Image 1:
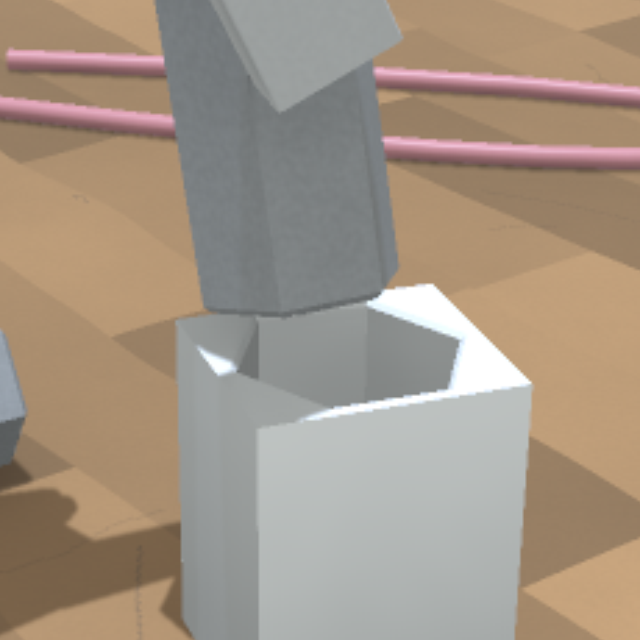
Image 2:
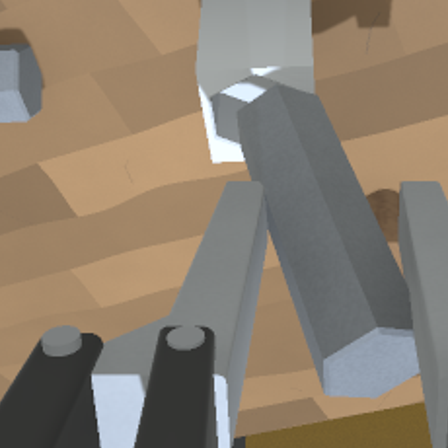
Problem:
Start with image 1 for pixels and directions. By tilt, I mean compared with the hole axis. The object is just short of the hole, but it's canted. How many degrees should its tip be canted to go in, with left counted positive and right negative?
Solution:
+9°
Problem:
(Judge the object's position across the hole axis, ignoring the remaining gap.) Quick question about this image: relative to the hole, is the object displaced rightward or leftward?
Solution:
It's displaced leftward.
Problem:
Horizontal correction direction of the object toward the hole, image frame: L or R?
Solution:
R
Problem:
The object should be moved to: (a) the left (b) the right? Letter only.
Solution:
b
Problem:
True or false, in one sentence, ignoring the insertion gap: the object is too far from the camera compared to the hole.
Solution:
True, it is too far from the camera.
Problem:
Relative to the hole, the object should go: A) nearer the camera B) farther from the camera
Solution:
A
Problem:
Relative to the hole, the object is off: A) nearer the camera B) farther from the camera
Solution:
B
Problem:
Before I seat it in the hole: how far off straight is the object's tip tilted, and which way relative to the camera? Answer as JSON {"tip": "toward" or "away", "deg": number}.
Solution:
{"tip": "toward", "deg": 12}
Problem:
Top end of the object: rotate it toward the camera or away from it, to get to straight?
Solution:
Toward
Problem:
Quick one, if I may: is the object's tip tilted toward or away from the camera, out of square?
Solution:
Toward
